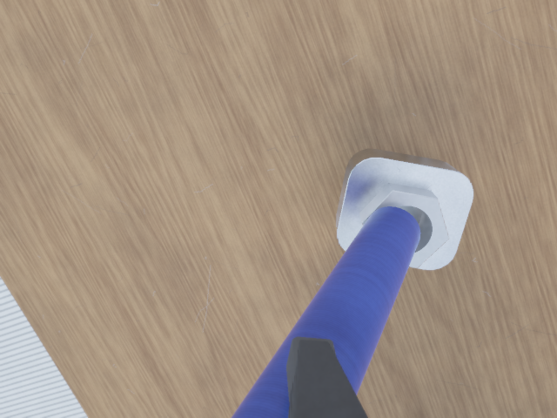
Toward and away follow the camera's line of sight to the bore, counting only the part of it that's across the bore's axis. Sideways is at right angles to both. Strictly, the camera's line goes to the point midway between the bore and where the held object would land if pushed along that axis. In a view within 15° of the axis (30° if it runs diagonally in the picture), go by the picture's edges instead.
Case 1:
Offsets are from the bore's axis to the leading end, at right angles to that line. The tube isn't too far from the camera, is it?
No, it isn't.
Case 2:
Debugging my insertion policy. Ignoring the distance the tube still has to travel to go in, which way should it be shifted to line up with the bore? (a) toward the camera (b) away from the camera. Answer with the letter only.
b
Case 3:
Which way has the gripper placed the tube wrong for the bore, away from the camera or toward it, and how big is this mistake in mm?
Toward the camera, 6 mm.
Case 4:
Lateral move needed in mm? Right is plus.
4 mm
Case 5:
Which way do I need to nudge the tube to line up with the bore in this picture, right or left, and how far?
Right, 4 mm
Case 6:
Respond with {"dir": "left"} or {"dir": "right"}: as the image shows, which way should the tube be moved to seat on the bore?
{"dir": "right"}
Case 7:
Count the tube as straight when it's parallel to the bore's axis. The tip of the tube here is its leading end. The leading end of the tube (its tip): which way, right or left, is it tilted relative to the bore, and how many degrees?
Right, 22°
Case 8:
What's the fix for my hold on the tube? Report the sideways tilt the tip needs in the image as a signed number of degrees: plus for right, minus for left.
-22°
